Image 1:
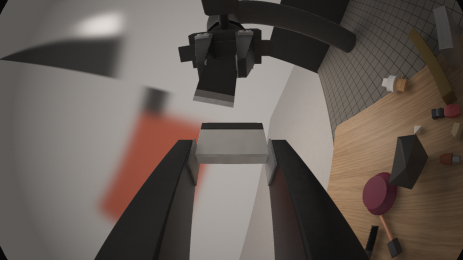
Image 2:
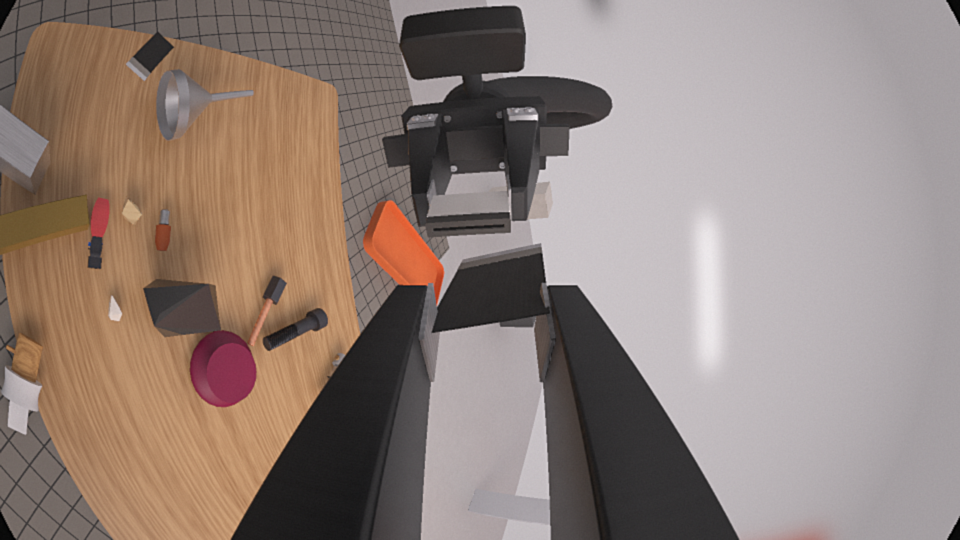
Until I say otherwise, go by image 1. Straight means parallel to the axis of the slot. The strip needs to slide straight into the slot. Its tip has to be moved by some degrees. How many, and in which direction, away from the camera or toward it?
21 degrees, toward the camera.

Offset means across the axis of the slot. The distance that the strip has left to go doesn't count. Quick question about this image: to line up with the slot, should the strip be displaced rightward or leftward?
It should be displaced rightward.

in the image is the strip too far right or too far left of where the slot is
too far left

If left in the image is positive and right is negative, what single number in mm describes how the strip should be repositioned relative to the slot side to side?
-12.9 mm

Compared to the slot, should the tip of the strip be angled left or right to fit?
Right.

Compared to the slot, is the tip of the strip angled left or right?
Left.

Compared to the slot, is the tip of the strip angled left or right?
Left.

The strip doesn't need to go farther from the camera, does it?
Yes, it does.

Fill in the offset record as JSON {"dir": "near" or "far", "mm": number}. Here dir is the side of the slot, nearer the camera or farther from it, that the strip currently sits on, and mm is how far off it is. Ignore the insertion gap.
{"dir": "near", "mm": 1.8}
